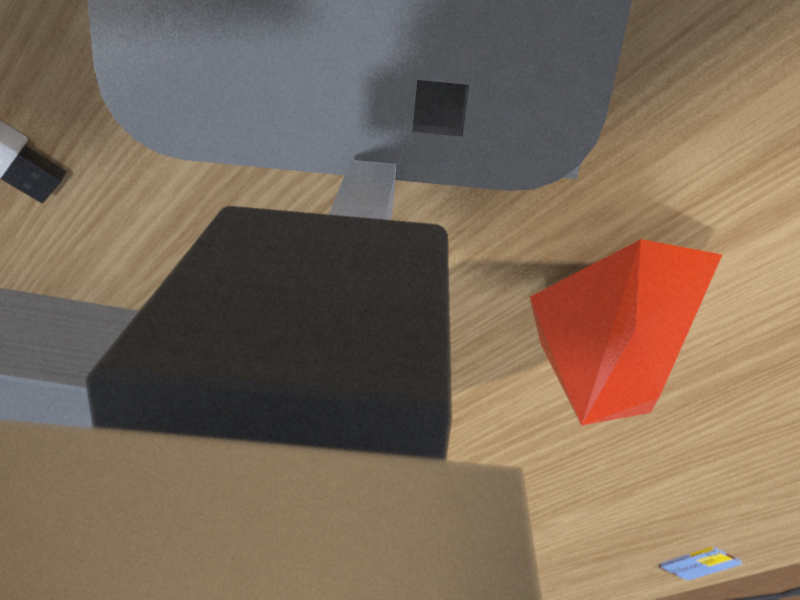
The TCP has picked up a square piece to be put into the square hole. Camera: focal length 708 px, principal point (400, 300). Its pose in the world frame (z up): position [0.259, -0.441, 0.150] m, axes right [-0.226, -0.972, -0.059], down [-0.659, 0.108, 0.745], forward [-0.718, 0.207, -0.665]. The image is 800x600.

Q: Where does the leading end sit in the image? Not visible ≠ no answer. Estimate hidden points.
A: (372, 182)

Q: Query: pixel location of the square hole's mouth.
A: (440, 108)

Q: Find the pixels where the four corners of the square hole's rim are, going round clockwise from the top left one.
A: (417, 79), (469, 84), (462, 136), (412, 131)

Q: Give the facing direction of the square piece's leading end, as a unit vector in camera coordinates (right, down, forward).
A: [0.05, -0.46, 0.89]

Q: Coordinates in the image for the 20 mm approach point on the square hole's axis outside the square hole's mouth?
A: (443, 135)

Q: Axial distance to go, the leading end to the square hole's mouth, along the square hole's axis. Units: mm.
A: Hard to tell from nearly end-on: probably 0 to 14 mm. A look from the side would help.

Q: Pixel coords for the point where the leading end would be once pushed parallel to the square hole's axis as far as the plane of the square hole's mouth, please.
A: (373, 179)

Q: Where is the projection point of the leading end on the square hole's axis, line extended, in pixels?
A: (440, 110)

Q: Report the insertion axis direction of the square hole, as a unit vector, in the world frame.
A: [-0.35, 0.11, -0.93]

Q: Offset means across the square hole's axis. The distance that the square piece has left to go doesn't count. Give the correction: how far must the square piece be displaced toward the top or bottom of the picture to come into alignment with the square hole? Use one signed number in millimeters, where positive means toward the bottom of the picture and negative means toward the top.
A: -13.2 mm

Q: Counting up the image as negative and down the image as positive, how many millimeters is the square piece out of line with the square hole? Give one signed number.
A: +13.2 mm

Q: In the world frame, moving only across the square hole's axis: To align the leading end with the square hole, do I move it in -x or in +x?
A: +x

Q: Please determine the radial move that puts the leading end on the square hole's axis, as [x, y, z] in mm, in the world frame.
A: [9.4, -14.5, -5.3]

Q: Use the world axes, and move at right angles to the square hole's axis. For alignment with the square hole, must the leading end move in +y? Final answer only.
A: no

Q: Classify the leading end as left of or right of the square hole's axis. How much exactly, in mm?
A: left, 12.3 mm

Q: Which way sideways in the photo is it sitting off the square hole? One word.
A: left

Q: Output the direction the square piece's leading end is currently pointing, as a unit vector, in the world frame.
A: [-0.35, 0.08, -0.93]

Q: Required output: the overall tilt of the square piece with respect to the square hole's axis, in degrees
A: 2°
